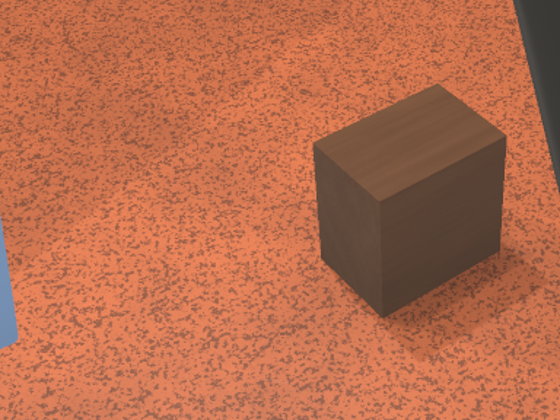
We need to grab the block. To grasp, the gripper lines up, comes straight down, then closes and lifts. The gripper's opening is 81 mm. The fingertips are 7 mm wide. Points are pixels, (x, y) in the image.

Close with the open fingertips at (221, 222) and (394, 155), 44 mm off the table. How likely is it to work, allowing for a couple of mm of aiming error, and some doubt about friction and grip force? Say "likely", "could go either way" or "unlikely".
unlikely
